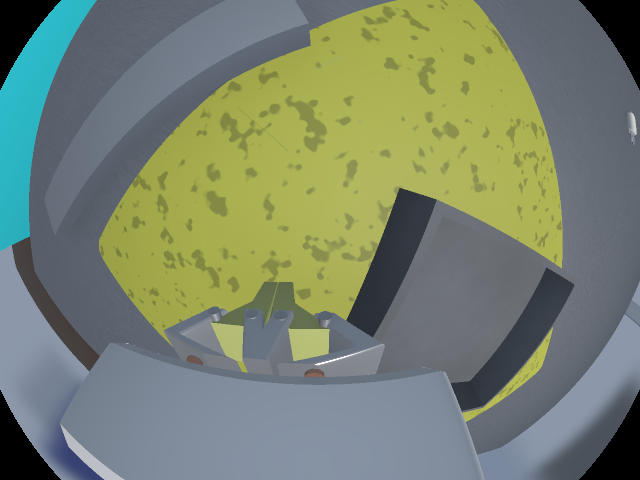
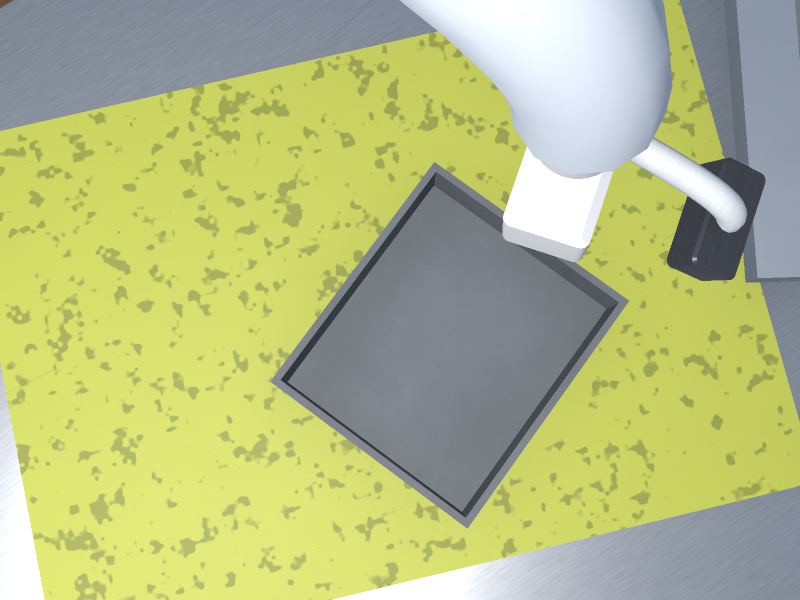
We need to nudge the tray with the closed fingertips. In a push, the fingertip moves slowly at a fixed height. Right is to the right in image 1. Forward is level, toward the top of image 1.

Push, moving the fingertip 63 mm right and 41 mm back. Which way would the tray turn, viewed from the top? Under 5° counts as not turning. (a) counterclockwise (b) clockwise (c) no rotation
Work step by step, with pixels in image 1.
The push goes from (281, 302) to (396, 354).
In image 1, it goes mostly right.
The center of mass is at (462, 335).
The push's line passes below the center of mass.
Pushing right, below the center of mass, turns it counterclockwise.
Answer: a
